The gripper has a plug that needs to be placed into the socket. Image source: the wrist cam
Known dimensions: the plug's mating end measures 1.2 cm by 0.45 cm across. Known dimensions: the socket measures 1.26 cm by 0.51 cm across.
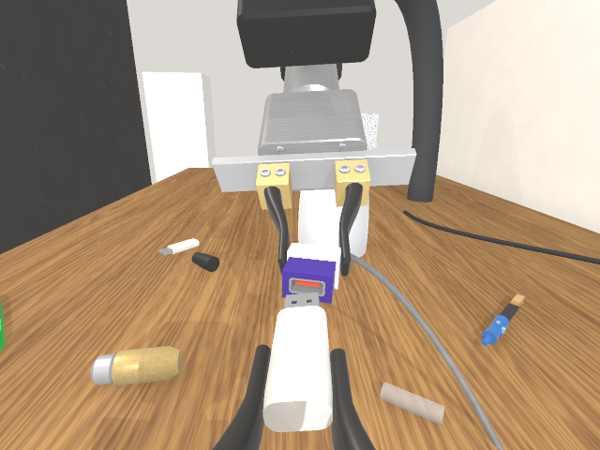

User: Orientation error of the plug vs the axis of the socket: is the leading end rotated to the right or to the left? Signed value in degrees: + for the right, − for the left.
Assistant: -9
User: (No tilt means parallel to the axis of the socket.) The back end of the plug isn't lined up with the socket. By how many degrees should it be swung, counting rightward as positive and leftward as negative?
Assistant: -9°
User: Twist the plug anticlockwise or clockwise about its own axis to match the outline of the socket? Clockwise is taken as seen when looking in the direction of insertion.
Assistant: Clockwise
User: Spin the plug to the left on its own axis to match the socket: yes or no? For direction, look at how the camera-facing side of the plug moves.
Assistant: No
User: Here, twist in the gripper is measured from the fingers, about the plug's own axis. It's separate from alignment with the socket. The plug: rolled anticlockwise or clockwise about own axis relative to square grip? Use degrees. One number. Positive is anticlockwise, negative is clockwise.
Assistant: 9
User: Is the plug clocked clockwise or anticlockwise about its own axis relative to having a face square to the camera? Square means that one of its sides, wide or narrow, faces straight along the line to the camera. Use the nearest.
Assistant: Anticlockwise
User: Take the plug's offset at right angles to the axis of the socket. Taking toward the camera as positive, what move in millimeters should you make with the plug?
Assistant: 1.9 mm
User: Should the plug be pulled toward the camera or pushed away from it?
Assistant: pulled
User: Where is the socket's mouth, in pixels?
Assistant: [306, 287]
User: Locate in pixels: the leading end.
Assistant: [302, 298]
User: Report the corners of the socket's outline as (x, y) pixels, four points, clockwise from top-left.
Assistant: [291, 279], [323, 283], [322, 294], [290, 290]
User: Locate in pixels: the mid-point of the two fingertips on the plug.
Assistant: [300, 363]
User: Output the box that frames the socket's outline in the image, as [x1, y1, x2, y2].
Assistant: [290, 279, 323, 294]
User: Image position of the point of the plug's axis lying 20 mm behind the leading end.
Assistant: [301, 333]
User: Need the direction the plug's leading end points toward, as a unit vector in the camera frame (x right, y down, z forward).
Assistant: [0.03, -0.31, 0.95]
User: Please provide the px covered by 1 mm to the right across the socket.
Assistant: 2.6
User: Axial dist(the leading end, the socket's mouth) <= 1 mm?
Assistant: No
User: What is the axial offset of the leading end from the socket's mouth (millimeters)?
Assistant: 5.6
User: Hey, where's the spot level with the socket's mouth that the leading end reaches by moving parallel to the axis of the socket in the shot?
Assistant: [305, 291]
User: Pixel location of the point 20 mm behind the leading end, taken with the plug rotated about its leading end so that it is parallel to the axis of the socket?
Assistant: [291, 331]
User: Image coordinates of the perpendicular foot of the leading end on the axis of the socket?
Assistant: [304, 294]
